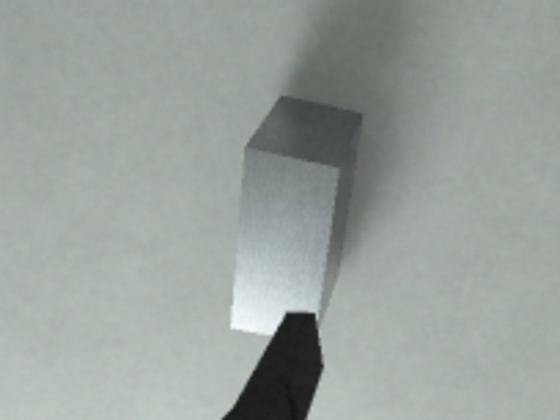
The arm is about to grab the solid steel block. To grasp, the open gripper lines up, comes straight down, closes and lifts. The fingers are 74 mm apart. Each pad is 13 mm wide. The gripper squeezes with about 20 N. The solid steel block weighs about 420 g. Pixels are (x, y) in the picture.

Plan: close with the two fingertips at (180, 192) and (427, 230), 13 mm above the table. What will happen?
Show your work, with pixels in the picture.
Way in: clear.
The fingers overlap it by 23 mm from their tips.
Width at the pads: 24 mm
Once gripped, the pads press on it head-on.
Weight: about 420 g
Center of mass: (297, 220), 0 mm horizontally from the middle of where it's gripped
The pads can hold that.
Answer: It's held firmly, and lifts cleanly.
